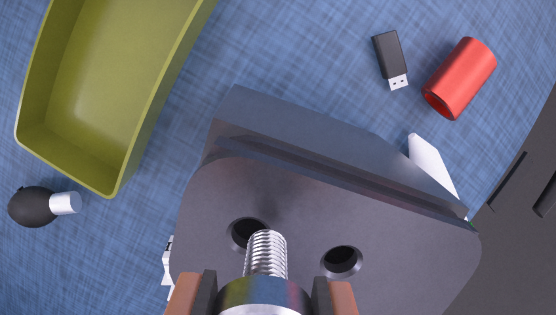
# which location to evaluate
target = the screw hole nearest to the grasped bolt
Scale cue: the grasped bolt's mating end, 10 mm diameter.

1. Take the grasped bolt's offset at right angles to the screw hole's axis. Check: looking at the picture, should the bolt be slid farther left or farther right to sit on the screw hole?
Farther left

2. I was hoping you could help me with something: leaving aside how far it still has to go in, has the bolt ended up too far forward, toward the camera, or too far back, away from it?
forward

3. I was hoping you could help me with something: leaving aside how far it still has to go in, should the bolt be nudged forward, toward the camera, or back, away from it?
back

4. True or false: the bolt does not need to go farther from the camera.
False
